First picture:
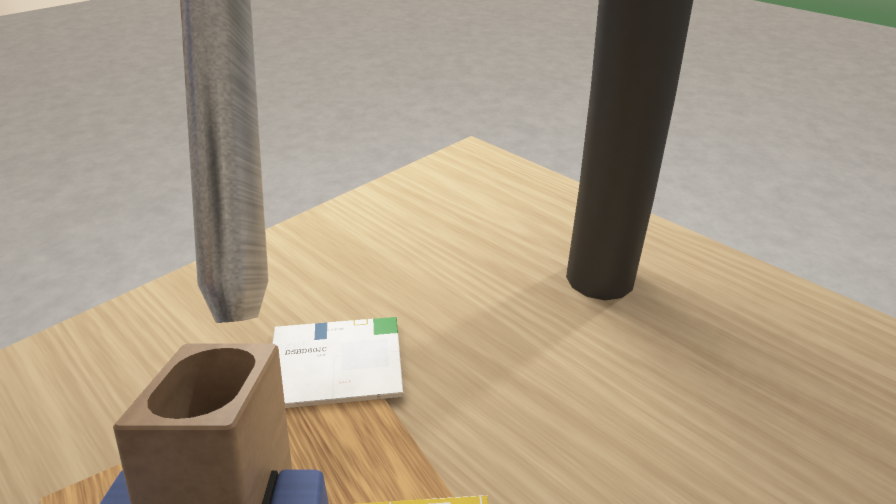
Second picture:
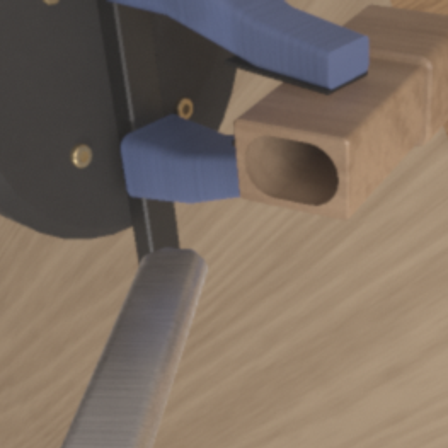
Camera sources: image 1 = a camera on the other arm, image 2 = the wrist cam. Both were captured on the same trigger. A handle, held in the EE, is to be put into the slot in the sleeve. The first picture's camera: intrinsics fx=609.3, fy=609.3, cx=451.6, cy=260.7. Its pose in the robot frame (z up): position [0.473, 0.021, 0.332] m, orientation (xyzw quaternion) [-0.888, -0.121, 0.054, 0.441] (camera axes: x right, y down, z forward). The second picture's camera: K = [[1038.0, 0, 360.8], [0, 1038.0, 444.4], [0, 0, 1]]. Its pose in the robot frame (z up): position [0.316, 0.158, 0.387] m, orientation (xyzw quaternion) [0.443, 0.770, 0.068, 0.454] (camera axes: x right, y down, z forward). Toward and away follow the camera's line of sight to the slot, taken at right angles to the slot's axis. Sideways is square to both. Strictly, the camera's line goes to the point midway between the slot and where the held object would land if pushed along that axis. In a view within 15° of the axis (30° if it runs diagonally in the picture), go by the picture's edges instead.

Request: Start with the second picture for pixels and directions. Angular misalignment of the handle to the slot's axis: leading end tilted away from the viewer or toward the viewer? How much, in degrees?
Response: away, 18°

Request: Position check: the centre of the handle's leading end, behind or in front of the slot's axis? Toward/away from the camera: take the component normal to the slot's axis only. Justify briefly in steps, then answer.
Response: The second picture: leading end at (178, 256), slot at (290, 171)
The first picture: leading end at (237, 319), slot at (204, 379)
Let g be the gap along the axis, d the offset away from the second picture's camera, and s the offset downward in the second picture
s ≈ -2.3 mm
In the second picture it looks 24.2 mm out along the axis: 0.6 g + 0.8 d + 0.01 s = 24.2
In the first picture it looks 5.5 mm out along the axis: 0.87 g - 0.46 d + 0.17 s = 5.5
Solving: g = 16.3 mm, d = 18.0 mm
Answer: behind

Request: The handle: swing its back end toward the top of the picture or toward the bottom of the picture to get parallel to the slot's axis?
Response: up
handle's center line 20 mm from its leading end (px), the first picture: (226, 134)
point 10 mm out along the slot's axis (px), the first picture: (193, 314)
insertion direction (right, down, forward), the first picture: [0.00, 0.94, 0.35]
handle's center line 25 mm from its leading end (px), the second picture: (151, 329)
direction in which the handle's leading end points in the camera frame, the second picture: [0.03, -0.60, 0.80]
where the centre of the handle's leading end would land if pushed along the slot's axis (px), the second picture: (223, 214)
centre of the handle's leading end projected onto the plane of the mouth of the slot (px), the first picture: (254, 445)
